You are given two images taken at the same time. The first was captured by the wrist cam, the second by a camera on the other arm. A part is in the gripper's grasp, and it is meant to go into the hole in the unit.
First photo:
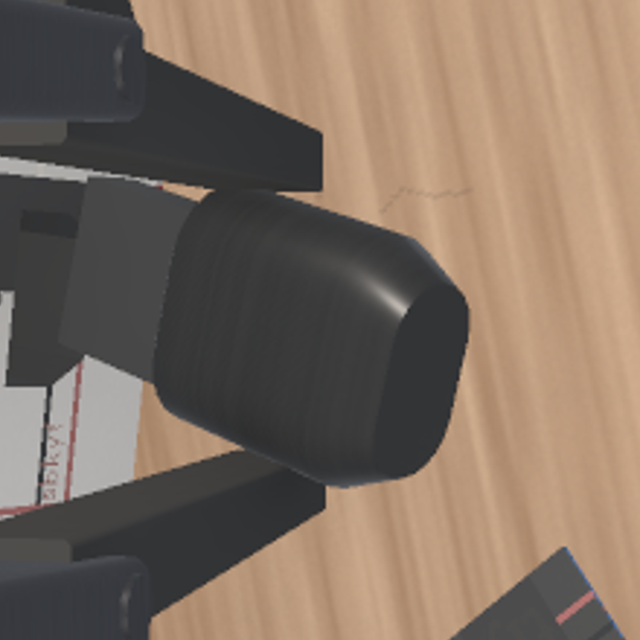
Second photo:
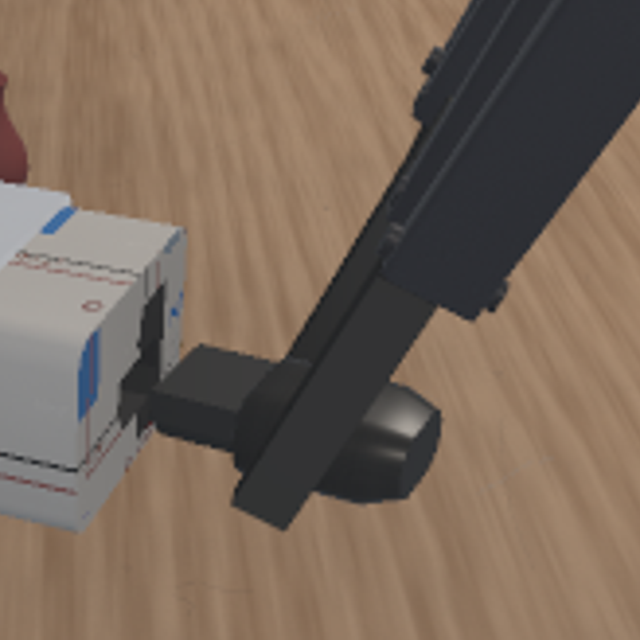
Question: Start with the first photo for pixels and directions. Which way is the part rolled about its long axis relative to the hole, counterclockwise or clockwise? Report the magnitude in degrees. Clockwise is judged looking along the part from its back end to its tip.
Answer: 2° counterclockwise
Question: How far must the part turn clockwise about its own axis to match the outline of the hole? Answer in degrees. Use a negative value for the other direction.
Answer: 2
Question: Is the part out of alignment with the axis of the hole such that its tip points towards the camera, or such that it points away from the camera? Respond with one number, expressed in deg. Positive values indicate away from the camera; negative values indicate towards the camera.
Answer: 1
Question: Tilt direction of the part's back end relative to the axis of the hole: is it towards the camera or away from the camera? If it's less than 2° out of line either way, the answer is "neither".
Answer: neither
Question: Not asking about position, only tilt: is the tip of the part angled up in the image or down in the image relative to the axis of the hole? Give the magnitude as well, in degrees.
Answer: 9° up
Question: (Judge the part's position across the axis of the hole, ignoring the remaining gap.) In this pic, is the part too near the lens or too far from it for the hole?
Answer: Too far
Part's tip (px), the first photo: (107, 260)
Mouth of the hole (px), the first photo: (52, 299)
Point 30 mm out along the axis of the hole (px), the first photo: (271, 339)
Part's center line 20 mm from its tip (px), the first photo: (243, 312)
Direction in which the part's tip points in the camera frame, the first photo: [-0.77, -0.28, 0.57]
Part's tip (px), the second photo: (174, 391)
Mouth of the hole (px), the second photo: (137, 385)
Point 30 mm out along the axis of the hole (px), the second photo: (314, 422)
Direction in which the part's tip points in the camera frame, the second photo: [-0.85, -0.25, 0.46]
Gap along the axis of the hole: 5.0 mm
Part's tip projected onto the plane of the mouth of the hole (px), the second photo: (146, 385)
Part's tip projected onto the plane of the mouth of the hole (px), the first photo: (74, 254)
